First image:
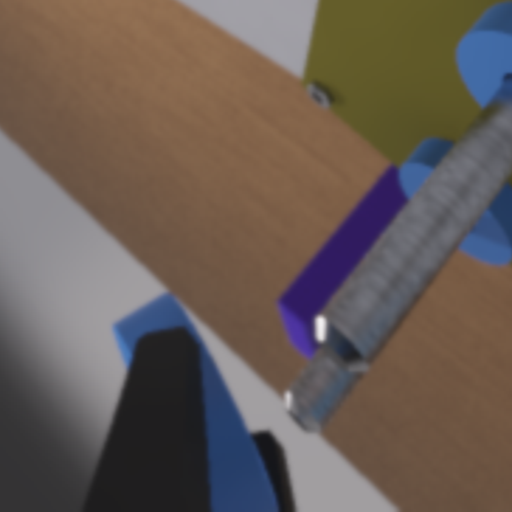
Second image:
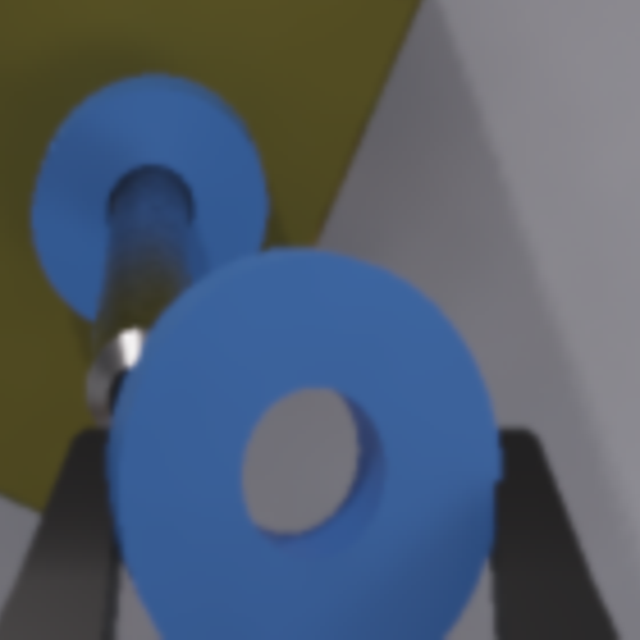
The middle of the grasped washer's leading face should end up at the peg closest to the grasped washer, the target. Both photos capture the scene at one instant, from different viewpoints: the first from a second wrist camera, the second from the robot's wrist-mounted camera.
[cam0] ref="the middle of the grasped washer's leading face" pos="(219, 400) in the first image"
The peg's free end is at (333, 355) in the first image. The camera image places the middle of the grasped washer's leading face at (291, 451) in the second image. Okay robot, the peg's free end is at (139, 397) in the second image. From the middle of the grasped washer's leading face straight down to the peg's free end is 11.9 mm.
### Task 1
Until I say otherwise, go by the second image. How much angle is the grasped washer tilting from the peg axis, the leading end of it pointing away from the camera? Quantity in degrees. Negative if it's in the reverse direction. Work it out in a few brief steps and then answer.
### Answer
Leading end at (291, 451)
10 mm back along its center line: (332, 487)
If it were straight, that would be at (306, 544)
The difference has a component of 50.1 px toward the camera
At about 21.24 px/mm, that's 50.1 / 21.24 = 2.4 mm
Its rear end leans asin(2.4 / 10) = 14° that way, so its leading end points away from the camera
Answer: +14
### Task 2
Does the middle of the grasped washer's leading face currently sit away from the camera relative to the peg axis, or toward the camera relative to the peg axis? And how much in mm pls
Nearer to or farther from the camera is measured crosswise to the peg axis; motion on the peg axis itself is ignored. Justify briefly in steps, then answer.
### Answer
The second image: leading end at (291, 451), peg at (139, 397)
The first image: leading end at (219, 400), peg at (333, 355)
Let g be the gap along the axis, d the offset away from the second image's camera, and s the offset to the right in the second image
s ≈ 8.9 mm
In the second image it looks 2.7 mm out along the axis: 0.37 g + 0.92 d - 0.1 s = 2.7
In the first image it looks 10.1 mm out along the axis: 0.98 g - 0.11 d - 0.19 s = 10.1
Solving: g = 11.9 mm, d = -0.9 mm
Answer: 0.9 mm toward
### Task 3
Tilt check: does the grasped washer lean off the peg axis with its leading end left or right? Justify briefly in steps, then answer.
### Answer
Leading end at (291, 451)
10 mm back along its center line: (332, 487)
If it were straight, that would be at (306, 544)
The difference has a component of 30.5 px right
At about 19.72 px/mm, that's 30.5 / 19.72 = 1.5 mm
Its rear end leans asin(1.5 / 10) = 9° that way, so its leading end points left
Answer: left
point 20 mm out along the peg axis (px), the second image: (129, 566)
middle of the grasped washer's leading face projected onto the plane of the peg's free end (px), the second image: (277, 365)
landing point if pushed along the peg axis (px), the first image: (301, 299)
